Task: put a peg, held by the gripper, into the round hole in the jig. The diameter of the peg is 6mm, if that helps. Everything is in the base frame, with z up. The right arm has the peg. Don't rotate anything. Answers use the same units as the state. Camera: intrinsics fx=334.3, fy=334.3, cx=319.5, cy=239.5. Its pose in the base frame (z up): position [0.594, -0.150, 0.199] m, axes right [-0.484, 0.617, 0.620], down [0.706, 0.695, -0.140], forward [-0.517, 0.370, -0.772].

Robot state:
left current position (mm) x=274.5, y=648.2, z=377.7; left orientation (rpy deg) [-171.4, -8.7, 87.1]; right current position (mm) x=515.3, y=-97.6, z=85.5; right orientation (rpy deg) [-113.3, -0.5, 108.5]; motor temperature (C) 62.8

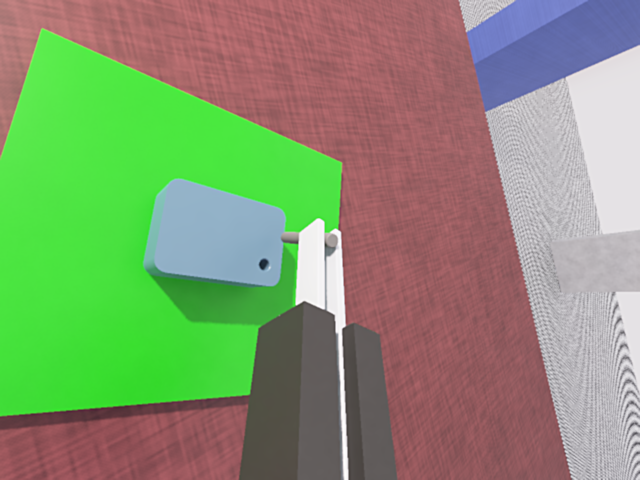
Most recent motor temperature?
62.8 C

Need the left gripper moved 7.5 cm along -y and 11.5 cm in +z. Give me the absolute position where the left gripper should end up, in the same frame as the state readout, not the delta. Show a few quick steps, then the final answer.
Now at x=274.5, y=648.2, z=377.7
Move by x=0.0, y=-75.0, z=115.0
x: 274.5 + 0.0 = 274.5
y: 648.2 - 75.0 = 573.2
z: 377.7 + 115.0 = 492.7
Final answer: x=274.5, y=573.2, z=492.7
